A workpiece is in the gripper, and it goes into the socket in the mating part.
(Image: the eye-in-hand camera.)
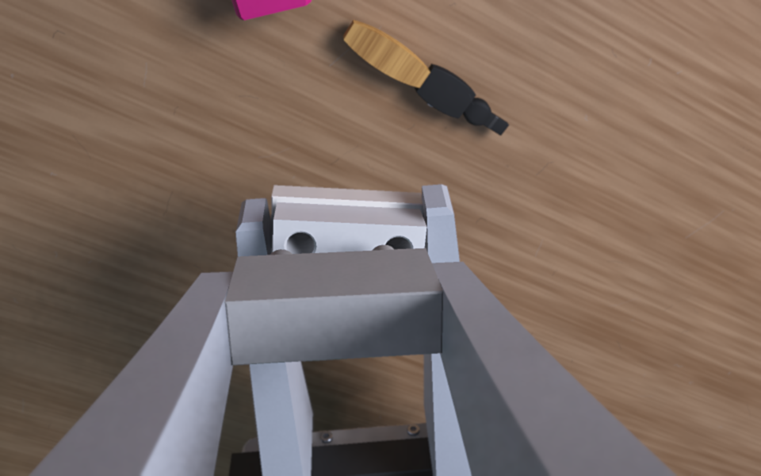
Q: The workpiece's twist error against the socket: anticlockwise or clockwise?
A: The twist error is anticlockwise.
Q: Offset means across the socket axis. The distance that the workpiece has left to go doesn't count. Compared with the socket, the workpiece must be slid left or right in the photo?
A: Right
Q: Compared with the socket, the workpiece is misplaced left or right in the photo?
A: Left
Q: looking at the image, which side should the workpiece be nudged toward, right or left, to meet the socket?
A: right
